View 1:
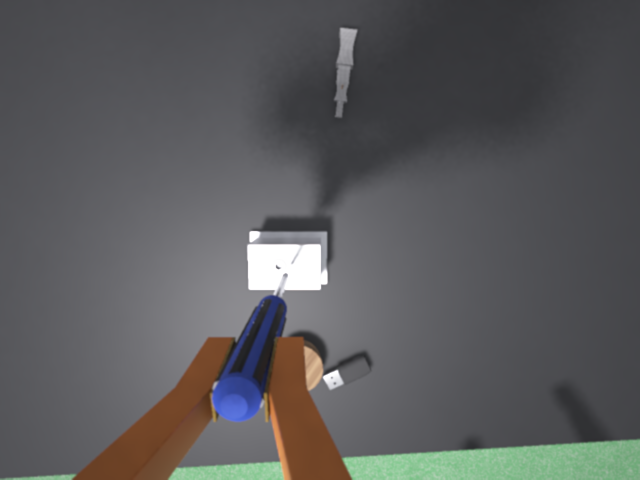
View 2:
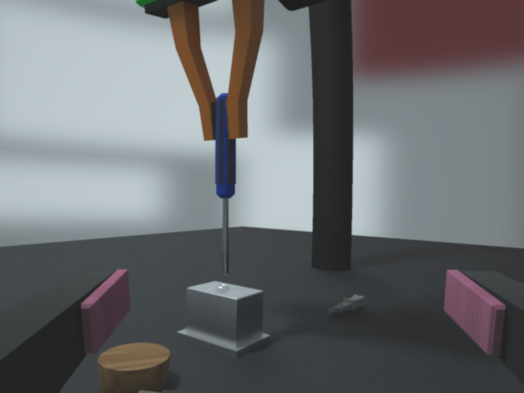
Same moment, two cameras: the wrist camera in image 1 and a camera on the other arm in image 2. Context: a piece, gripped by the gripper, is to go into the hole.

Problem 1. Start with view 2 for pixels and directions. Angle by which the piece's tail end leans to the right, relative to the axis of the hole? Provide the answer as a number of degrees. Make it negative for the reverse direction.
-1.6
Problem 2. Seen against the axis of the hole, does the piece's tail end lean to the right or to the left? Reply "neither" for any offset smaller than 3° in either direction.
neither
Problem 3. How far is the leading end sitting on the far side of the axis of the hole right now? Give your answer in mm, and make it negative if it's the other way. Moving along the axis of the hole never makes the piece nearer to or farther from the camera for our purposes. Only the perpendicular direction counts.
-6.1
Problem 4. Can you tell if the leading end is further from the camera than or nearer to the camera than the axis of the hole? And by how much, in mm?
nearer, 6.1 mm
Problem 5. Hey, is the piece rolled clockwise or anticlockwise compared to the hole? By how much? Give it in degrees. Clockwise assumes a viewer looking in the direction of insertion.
Hard to tell from this view: somewhere between 10.0° clockwise and 24.0° anticlockwise. I'd look again from closer, or from another side.
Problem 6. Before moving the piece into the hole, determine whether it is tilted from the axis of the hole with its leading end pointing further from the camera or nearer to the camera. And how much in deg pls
further, 1.0°
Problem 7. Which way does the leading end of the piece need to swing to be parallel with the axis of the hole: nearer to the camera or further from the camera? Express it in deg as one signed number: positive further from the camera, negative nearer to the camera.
-1.0
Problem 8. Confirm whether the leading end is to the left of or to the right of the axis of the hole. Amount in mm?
right, 1.8 mm
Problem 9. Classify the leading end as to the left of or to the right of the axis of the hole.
right
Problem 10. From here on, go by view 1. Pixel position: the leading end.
[285, 275]
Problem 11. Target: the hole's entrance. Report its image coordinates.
[278, 266]
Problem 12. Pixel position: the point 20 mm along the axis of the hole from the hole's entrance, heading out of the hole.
[274, 273]
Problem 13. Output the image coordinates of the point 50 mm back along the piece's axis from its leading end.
[274, 303]
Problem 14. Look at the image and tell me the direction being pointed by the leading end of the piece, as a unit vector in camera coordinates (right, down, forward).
[0.01, -0.17, 0.99]
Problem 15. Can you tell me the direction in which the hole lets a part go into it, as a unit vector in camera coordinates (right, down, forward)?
[0.00, -0.14, 0.99]
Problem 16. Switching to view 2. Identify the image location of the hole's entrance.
[222, 285]
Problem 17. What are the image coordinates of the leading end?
[225, 274]
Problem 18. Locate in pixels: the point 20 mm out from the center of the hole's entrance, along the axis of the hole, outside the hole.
[223, 257]
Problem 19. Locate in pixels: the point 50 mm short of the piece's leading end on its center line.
[225, 203]
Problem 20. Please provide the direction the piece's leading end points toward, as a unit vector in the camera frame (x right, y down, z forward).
[0.00, 1.00, 0.02]
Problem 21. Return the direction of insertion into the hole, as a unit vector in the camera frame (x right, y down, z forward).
[-0.03, 1.00, 0.00]
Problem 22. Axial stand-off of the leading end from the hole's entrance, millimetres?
9.5 mm
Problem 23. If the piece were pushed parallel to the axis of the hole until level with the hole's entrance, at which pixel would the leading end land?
[225, 287]
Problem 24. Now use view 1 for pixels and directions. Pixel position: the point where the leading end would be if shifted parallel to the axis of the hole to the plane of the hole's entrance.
[287, 271]
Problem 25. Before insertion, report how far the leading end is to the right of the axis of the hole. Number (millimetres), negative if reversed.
5.3
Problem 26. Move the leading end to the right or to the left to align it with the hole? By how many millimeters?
left, 5.3 mm
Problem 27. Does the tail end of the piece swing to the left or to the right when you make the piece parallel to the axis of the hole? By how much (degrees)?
right, 0.6°
